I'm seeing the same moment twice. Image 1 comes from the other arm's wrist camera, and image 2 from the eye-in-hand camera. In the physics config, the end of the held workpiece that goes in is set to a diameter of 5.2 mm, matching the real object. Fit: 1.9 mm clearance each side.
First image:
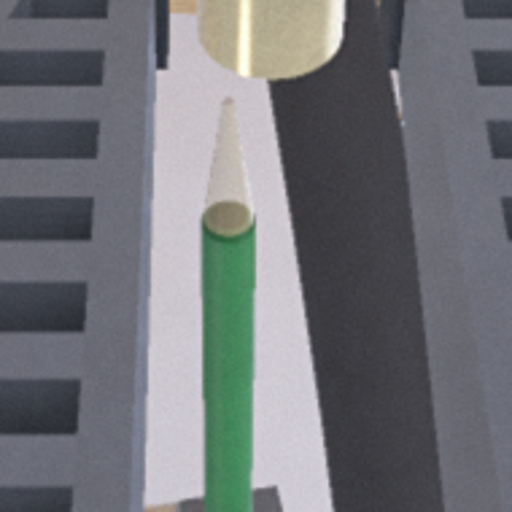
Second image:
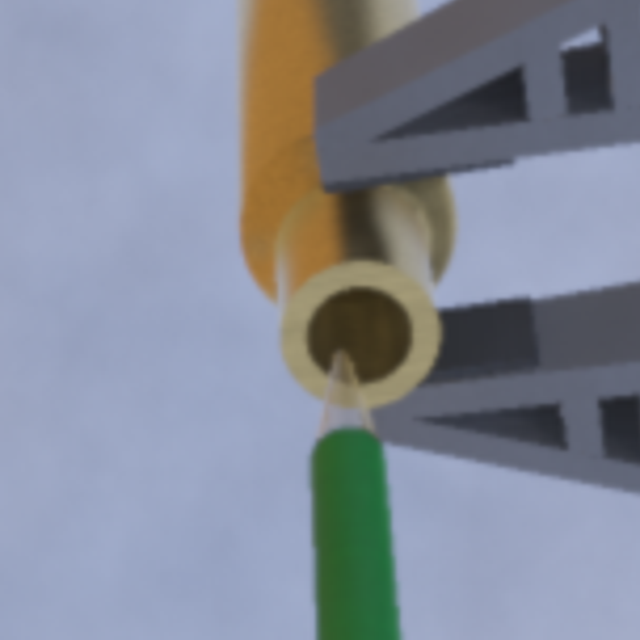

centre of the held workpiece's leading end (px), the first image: [228, 101]
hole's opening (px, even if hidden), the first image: [269, 27]
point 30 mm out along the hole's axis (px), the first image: [263, 246]
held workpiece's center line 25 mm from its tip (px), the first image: [228, 271]
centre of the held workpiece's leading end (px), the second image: [341, 356]
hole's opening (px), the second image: [359, 336]
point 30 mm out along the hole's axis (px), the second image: [377, 511]
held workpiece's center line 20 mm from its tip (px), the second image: [348, 479]
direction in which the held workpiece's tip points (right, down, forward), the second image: [0.00, -0.58, 0.81]
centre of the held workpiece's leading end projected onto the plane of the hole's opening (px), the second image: [336, 299]
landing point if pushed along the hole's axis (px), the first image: [229, 16]

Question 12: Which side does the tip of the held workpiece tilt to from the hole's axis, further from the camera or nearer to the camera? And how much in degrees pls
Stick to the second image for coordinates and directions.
0.5° nearer

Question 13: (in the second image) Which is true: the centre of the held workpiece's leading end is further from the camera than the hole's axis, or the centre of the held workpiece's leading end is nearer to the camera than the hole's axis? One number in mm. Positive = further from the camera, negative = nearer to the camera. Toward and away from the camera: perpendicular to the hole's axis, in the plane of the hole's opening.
-3.5
